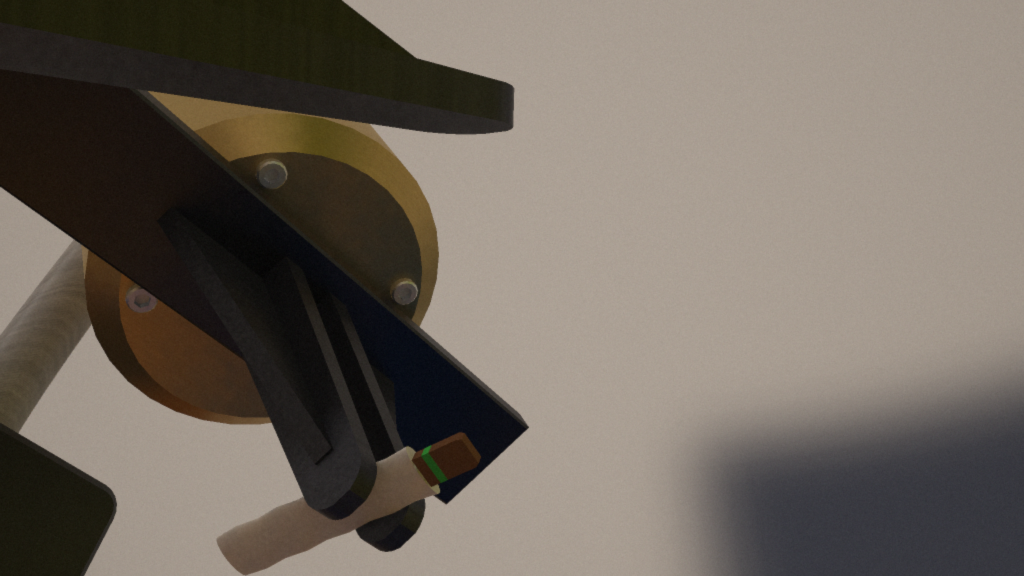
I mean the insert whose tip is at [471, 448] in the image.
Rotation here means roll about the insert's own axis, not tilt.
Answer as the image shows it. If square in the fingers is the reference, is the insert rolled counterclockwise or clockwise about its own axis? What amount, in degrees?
Clockwise, 23.8 deg
